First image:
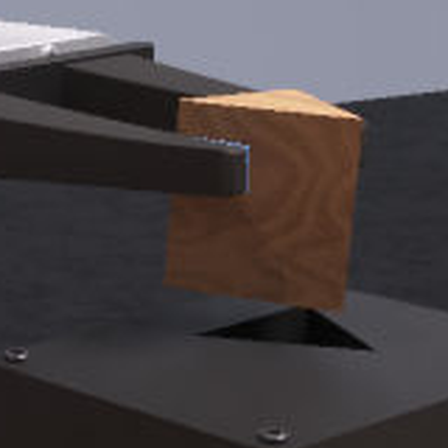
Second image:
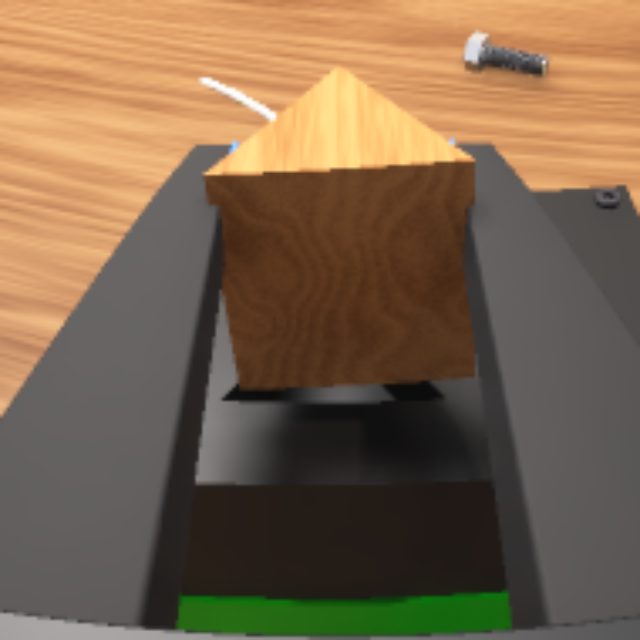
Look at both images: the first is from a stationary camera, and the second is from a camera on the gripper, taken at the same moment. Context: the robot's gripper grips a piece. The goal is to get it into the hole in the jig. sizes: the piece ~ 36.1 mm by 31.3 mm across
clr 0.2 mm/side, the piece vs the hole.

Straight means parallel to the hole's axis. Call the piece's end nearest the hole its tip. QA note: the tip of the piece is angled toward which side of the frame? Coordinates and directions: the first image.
Left

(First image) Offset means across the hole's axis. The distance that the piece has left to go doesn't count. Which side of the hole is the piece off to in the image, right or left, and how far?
Left, 6.2 mm

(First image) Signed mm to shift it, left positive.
-6.2 mm
